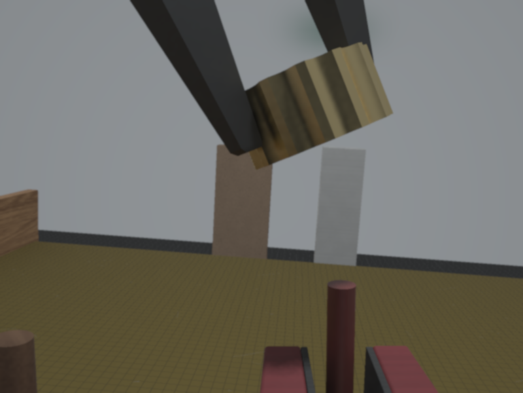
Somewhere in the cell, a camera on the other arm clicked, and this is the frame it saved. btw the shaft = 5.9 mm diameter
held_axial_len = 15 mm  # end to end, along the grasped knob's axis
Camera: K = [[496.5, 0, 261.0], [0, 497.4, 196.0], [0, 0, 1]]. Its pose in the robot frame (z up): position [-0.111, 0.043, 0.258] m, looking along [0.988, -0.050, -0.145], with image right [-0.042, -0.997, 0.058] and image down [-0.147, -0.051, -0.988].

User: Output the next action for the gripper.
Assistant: Swing the grasped knob's rear end 22° right, pivoting on its leading end. Move the grasped knob 4.4 mm right and 5.4 mm toward the camera. Then guide it straight on.
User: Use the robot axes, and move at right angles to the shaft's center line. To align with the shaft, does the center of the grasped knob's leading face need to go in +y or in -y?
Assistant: -y
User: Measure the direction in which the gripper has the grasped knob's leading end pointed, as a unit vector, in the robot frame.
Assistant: [-0.08, -0.43, -0.90]
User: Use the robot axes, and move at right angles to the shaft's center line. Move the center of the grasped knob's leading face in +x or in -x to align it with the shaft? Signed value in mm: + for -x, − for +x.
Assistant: 6.1
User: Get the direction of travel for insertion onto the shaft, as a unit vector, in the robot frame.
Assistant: [0.00, -0.06, -1.00]
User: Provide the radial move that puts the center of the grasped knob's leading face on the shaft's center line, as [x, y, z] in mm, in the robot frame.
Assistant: [-6.1, -3.3, 0.2]
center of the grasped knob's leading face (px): [322, 142]
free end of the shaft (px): [341, 284]
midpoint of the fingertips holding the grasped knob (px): [313, 126]
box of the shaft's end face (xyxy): [327, 280, 356, 289]
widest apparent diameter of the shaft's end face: 29 px
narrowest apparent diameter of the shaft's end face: 9 px
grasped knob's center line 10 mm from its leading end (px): [305, 97]
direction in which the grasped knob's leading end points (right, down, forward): [0.38, 0.92, 0.07]
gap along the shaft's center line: 29.0 mm
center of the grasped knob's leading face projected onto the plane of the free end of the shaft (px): [321, 275]
